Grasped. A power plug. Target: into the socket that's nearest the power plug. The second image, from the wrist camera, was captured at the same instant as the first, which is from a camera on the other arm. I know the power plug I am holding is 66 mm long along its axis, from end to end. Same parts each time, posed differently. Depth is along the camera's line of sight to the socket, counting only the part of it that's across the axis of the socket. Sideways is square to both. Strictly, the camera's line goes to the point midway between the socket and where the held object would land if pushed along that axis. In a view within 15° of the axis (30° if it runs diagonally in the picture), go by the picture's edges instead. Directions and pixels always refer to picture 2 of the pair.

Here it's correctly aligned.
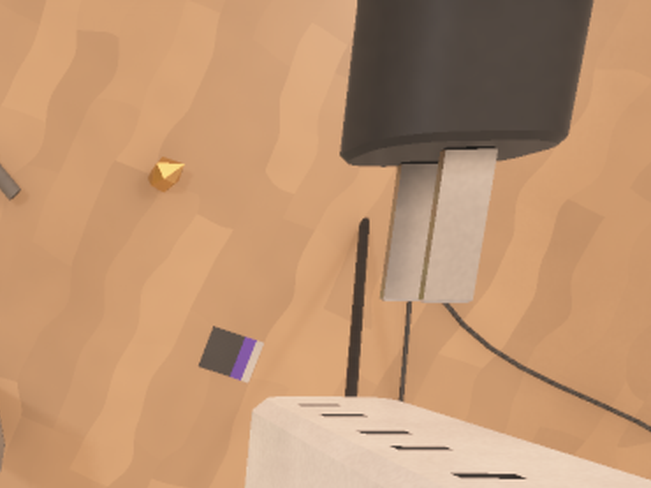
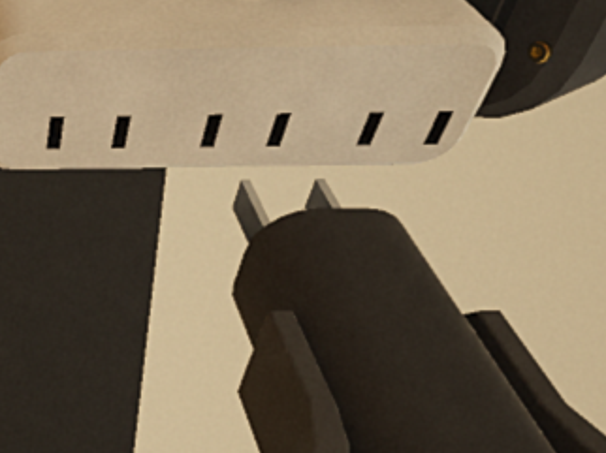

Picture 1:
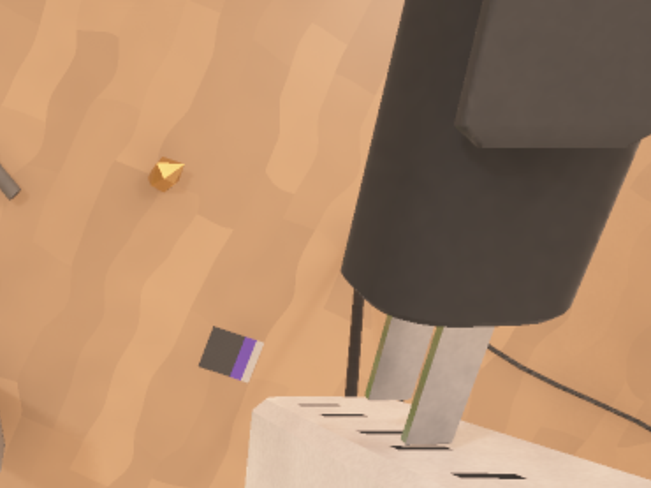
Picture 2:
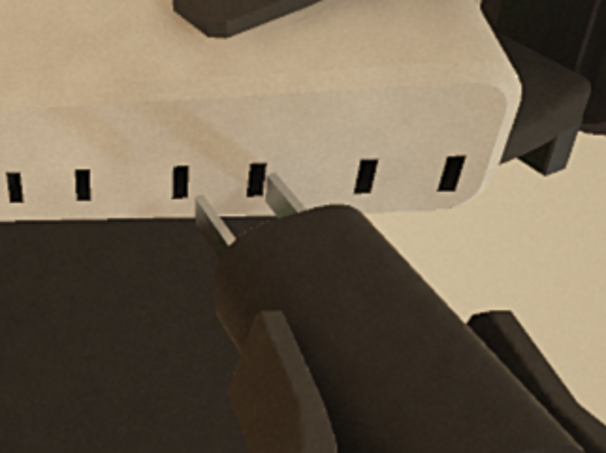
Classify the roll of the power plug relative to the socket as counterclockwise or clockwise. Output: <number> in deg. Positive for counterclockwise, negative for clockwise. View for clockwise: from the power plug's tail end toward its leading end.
4

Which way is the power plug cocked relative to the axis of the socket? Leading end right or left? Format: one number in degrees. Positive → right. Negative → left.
-20

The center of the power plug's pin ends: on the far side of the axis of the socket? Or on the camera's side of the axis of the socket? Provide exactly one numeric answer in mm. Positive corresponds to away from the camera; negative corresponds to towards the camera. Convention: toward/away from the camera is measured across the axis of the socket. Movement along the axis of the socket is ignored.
1.4

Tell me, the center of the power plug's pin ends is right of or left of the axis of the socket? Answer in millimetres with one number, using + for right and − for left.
2.3

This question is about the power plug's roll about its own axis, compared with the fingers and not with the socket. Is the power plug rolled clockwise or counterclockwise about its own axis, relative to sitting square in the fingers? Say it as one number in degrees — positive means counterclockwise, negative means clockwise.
14
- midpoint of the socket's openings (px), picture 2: [217, 181]
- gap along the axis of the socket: 3.3 mm

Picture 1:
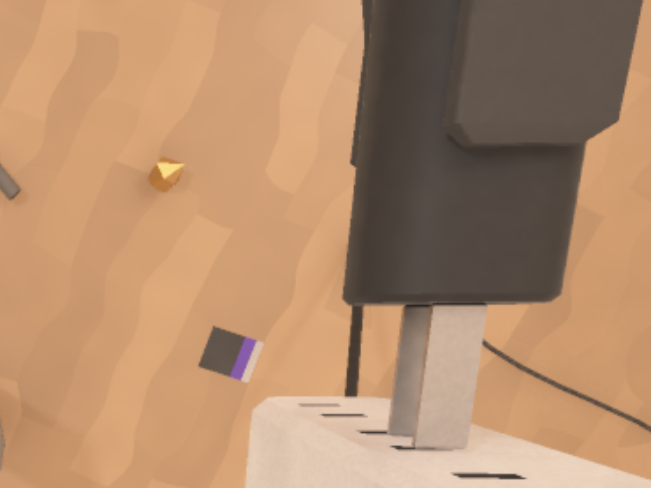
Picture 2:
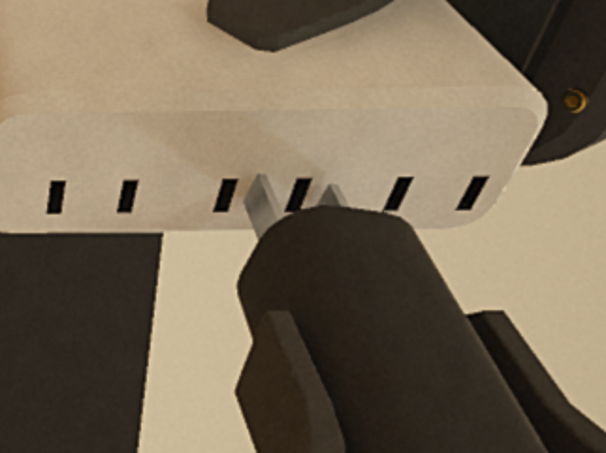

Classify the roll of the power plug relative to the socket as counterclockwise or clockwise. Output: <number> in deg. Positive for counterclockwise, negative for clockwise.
-9

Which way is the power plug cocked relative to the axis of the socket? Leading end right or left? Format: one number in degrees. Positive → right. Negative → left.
2

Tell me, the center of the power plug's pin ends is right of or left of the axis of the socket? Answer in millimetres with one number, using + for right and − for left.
4.2

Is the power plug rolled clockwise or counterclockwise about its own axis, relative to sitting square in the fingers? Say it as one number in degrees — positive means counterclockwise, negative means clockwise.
-9
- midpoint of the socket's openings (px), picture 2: [261, 195]
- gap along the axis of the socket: 0.5 mm
